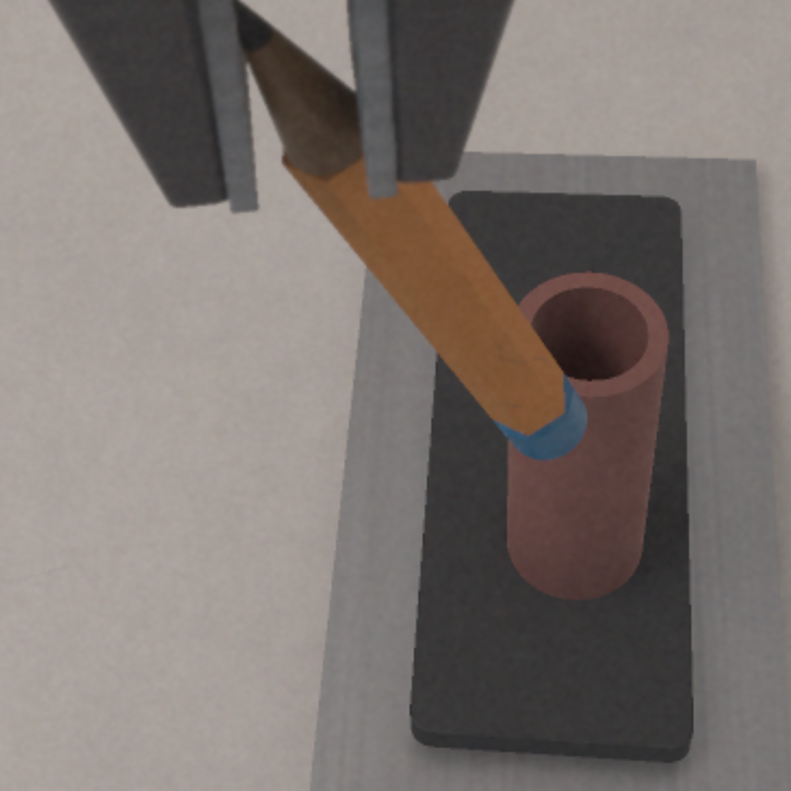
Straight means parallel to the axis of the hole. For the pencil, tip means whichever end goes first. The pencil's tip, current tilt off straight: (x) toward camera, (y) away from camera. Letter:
y

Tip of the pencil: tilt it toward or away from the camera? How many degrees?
Toward, 15.3°

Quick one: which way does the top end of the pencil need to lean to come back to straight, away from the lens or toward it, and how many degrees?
Away from the lens, 15.3°

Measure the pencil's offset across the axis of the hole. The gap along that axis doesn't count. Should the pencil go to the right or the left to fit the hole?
It should go to the right.

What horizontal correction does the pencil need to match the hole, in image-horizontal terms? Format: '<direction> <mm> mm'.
right 3.8 mm

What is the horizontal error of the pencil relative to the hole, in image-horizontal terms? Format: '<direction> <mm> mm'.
left 3.8 mm

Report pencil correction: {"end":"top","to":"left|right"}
{"end":"top","to":"right"}

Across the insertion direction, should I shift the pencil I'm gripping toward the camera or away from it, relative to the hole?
I should shift it away from the camera.
